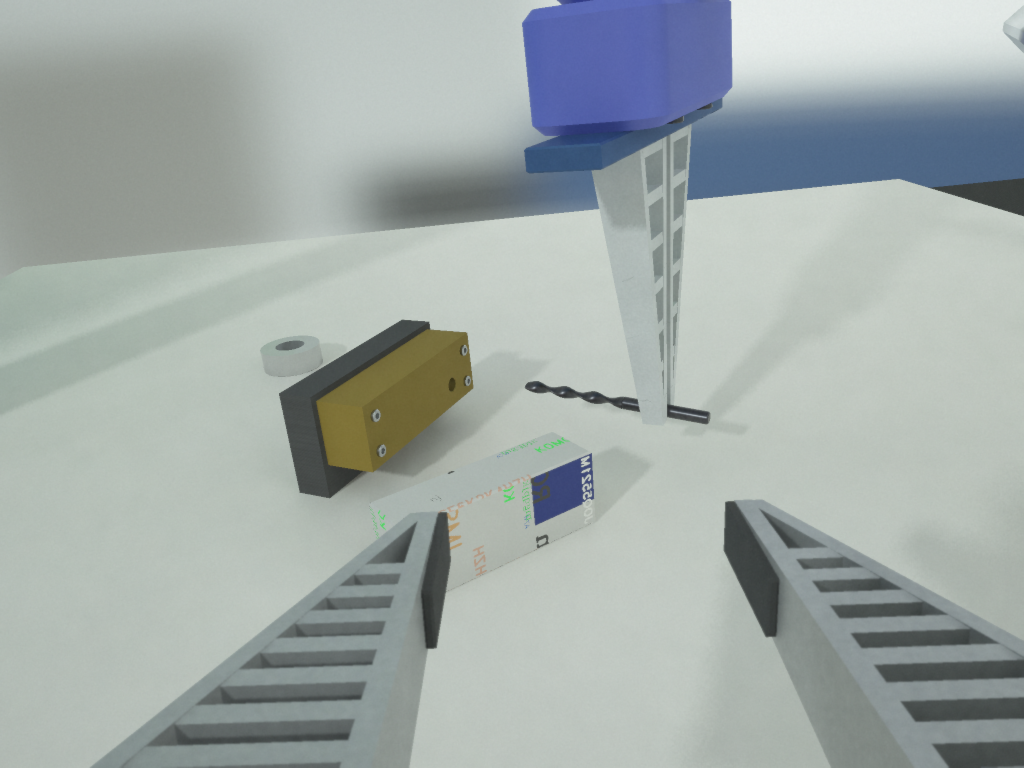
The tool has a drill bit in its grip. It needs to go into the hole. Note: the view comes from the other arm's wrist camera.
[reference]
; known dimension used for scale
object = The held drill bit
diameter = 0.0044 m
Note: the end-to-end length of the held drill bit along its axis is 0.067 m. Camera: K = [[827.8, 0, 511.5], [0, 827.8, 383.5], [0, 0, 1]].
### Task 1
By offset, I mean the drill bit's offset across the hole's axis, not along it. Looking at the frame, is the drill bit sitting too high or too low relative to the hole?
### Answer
Too high

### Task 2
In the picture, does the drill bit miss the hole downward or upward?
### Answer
It misses upward in the picture.

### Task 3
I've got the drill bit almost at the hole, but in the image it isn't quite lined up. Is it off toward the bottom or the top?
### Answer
top

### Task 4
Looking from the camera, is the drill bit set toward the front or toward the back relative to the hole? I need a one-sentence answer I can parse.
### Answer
It is set toward the front.

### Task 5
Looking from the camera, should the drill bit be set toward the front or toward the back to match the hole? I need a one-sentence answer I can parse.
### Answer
It should be set toward the back.

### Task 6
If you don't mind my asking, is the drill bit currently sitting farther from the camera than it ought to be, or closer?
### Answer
closer

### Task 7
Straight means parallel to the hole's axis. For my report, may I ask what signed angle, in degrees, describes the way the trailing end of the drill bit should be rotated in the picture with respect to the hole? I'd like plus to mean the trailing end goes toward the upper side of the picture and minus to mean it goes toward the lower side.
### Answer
+4°

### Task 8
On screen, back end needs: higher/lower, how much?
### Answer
Higher, 4°
